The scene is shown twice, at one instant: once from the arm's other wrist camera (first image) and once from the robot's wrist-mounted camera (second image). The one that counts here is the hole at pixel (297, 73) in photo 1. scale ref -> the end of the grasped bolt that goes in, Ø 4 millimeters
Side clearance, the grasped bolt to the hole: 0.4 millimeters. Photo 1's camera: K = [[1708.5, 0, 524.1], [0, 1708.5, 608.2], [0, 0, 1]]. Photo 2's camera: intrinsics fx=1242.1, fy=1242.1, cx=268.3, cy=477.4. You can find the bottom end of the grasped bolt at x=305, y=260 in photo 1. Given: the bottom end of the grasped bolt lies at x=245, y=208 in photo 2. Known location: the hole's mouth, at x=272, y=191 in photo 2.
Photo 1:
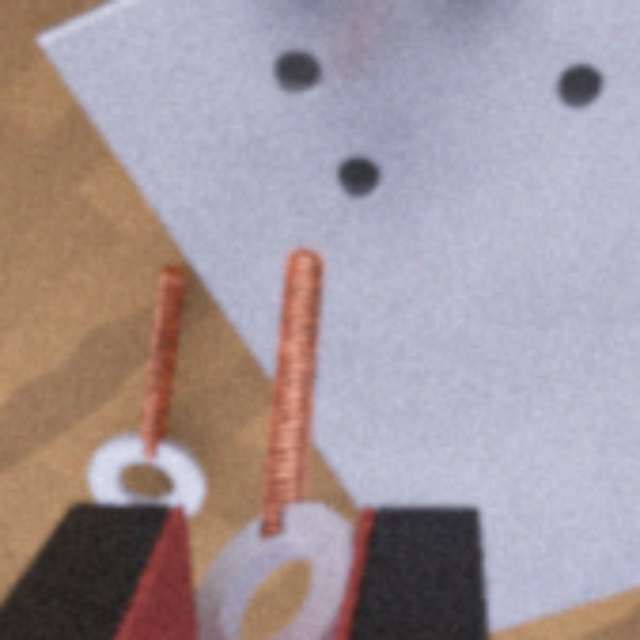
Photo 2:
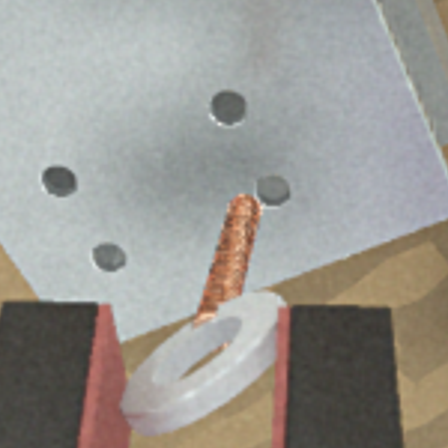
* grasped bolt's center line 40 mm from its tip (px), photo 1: x=276, y=597

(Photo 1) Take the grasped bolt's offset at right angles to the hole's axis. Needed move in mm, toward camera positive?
8 mm

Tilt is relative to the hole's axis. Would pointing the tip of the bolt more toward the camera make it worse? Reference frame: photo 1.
Yes

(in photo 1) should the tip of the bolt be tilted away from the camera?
yes
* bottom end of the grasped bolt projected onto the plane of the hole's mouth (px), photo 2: x=254, y=128
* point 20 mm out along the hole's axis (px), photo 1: x=273, y=175

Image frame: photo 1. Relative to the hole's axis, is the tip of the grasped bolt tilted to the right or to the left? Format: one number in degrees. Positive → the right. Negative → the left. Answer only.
-4

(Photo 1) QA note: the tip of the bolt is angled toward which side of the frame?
Left

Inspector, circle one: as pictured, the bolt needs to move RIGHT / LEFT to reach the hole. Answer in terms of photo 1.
Left

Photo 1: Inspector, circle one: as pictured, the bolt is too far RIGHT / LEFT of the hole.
Right
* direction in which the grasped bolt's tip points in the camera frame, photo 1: [-0.01, -0.82, 0.57]
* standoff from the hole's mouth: 20 mm
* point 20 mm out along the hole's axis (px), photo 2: x=265, y=274
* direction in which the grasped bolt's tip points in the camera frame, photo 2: [0.08, -0.52, 0.85]
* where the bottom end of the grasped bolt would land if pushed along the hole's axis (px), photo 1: x=326, y=154

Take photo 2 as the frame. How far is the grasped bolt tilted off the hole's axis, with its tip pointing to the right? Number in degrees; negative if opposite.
3

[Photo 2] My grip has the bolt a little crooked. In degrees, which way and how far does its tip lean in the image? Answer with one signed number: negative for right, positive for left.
-3°
